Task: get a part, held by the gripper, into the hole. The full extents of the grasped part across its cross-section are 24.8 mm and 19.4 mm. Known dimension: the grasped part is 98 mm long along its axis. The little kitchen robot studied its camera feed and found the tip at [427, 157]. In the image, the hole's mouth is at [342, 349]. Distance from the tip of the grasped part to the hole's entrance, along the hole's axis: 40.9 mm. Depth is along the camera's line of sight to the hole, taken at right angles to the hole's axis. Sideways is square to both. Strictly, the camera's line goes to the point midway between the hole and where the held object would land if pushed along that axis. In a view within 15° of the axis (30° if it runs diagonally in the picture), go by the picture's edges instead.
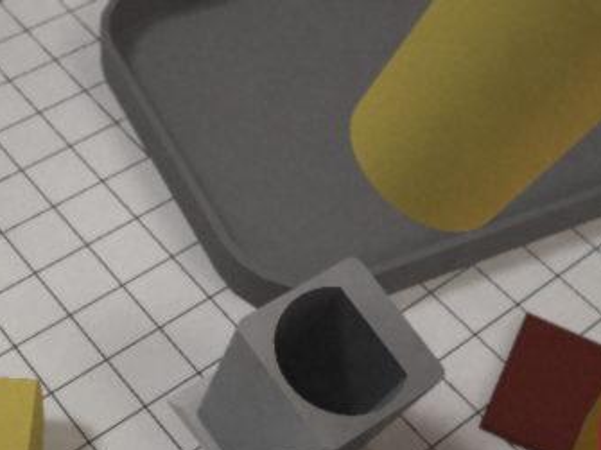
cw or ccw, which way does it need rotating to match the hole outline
ccw

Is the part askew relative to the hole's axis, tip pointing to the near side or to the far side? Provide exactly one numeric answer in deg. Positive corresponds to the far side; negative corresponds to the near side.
-10.4

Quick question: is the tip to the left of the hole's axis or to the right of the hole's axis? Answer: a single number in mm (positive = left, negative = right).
7.1

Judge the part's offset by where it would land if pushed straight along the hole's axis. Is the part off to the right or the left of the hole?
It's off to the left.

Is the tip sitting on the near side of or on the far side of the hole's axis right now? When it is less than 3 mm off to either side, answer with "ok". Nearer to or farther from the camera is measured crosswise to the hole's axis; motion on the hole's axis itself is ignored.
far side

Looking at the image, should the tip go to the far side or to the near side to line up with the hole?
near side

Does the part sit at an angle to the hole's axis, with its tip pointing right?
no

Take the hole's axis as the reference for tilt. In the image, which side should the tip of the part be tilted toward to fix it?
Right
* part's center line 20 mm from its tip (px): [527, 47]
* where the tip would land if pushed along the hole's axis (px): [334, 294]
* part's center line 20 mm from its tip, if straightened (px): [499, 50]
